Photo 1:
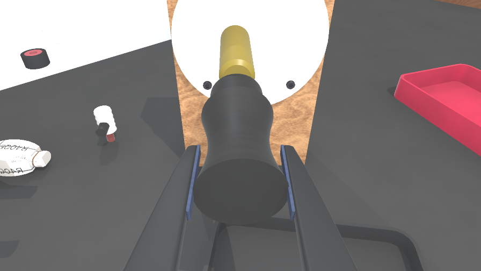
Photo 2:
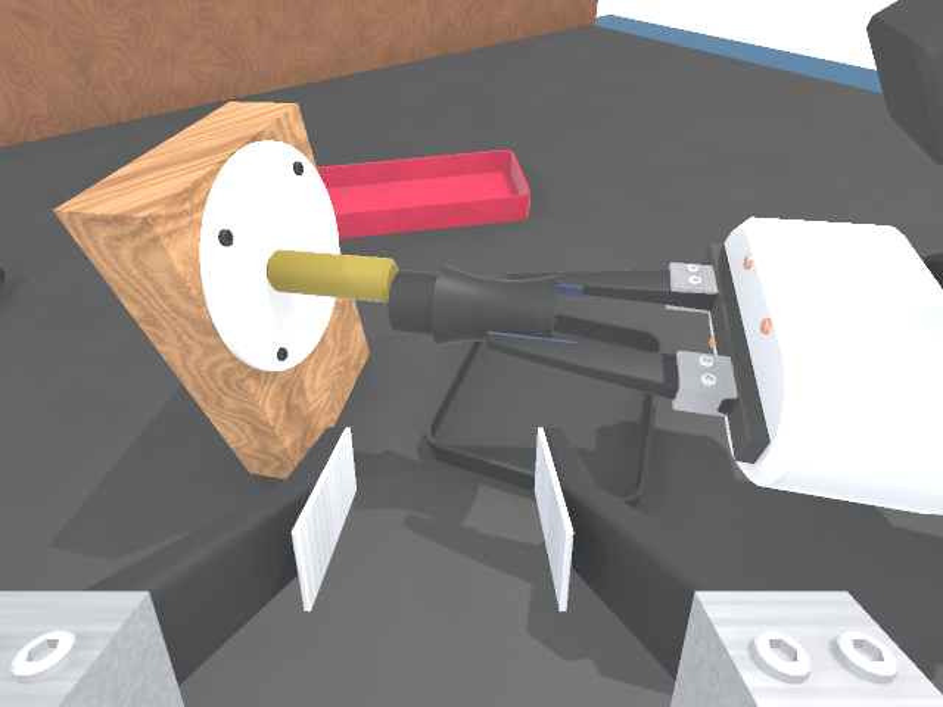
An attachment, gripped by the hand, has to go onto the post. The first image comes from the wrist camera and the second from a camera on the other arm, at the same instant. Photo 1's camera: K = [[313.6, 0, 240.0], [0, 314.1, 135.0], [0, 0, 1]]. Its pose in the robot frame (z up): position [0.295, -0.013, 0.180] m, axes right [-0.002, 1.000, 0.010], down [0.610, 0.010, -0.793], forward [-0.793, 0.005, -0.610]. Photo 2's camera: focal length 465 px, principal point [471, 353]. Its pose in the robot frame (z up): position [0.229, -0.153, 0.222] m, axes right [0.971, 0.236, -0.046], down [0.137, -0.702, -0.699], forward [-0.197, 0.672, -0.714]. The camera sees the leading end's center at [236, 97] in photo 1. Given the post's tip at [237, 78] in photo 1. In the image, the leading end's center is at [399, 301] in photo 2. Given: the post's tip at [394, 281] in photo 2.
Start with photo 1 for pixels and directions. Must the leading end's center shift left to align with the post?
no
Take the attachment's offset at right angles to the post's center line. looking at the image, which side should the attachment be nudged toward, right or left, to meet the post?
right
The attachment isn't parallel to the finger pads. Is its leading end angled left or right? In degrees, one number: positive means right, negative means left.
-2
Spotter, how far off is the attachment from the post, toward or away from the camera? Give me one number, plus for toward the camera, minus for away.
-10 mm
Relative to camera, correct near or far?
Near
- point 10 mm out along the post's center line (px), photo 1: [237, 88]
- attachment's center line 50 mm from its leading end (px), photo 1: [239, 165]
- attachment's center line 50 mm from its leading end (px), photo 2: [518, 312]
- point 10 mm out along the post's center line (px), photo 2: [417, 283]
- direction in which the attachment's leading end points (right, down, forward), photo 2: [-0.98, -0.11, 0.17]
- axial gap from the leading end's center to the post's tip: 0.001 m
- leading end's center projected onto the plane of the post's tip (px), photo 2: [397, 301]
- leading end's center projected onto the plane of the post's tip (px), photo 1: [236, 96]
